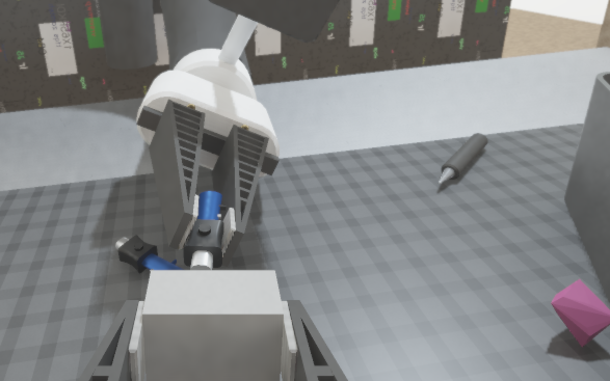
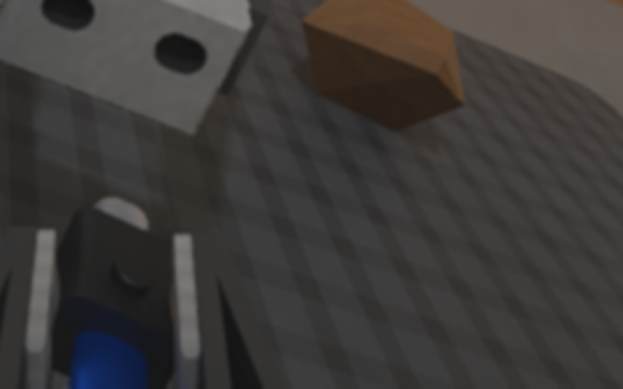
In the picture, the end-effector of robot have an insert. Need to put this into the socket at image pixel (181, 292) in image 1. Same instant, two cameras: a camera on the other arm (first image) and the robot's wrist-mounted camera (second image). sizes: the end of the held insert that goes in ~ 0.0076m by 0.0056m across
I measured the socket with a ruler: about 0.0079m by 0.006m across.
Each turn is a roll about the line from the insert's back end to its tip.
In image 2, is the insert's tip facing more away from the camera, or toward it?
Away
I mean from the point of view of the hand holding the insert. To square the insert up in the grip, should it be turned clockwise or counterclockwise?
Counterclockwise
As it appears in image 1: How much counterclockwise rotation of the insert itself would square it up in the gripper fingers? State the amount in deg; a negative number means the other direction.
-23
